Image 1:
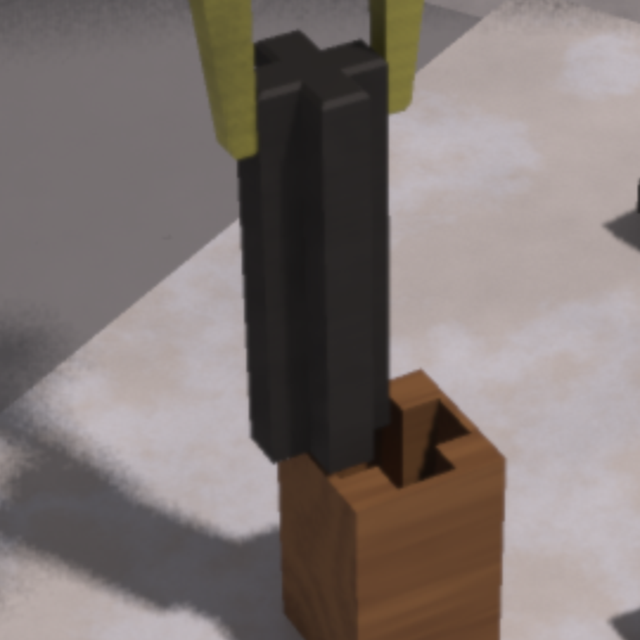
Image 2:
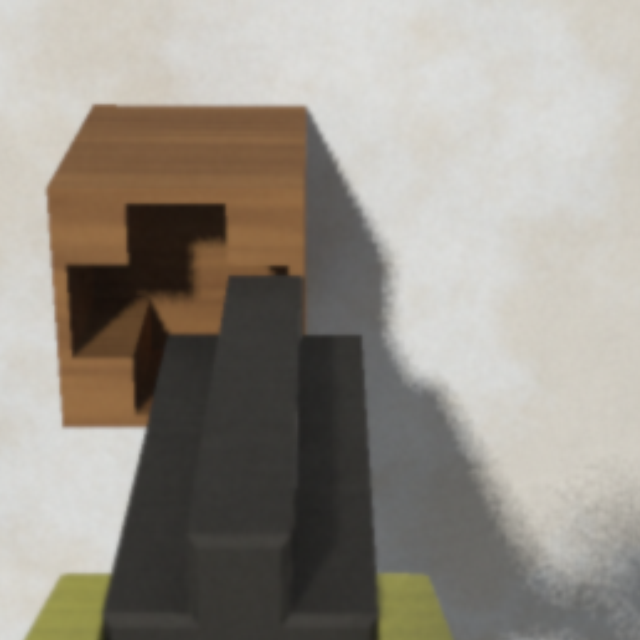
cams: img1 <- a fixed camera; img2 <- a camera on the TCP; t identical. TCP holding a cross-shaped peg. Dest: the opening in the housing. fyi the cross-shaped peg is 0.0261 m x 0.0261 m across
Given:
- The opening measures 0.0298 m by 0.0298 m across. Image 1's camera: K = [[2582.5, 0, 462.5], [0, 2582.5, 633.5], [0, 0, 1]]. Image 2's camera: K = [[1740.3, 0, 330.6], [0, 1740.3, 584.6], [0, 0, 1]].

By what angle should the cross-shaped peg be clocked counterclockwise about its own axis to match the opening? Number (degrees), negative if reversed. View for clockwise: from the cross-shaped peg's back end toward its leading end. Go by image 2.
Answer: 0

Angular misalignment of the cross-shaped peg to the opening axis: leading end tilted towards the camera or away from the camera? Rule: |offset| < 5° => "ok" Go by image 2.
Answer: ok

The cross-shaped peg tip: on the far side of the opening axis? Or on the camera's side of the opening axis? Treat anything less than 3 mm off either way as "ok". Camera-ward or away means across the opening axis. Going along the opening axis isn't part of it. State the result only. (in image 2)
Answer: far side

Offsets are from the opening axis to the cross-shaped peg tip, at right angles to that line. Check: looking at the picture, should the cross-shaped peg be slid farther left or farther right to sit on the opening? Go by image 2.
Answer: Farther left
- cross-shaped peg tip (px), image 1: (320, 434)
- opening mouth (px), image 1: (390, 437)
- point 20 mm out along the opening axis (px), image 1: (389, 356)
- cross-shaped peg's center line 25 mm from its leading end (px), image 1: (317, 331)
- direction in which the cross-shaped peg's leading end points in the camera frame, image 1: [-0.02, 0.74, 0.68]
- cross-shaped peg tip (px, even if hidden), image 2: (265, 365)
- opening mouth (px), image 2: (179, 312)
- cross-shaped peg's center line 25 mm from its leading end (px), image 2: (260, 434)
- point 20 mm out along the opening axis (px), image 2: (167, 362)
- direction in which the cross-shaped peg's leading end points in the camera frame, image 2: [0.00, -0.45, 0.89]
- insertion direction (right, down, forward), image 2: [0.00, -0.45, 0.89]
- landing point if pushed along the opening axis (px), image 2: (265, 365)
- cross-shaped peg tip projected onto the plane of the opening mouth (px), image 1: (320, 435)

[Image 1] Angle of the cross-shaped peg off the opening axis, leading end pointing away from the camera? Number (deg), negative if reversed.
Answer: 0
